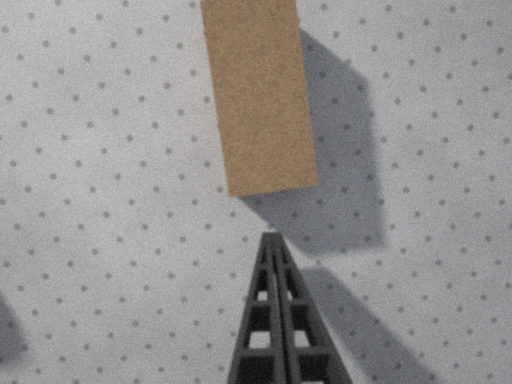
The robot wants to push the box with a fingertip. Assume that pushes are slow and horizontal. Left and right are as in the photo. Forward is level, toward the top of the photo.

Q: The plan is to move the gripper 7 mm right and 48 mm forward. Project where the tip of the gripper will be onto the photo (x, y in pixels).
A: [286, 141]

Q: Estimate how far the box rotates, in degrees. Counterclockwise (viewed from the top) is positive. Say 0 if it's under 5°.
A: 9

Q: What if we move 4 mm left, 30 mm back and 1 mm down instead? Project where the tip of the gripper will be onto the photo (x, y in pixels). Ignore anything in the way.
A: [262, 301]

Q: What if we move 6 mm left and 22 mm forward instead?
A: [258, 195]

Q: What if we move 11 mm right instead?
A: [293, 241]

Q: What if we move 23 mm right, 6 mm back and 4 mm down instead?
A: [316, 251]

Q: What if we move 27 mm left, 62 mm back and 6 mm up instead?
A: [214, 373]

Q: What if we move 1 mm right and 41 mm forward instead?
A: [273, 156]
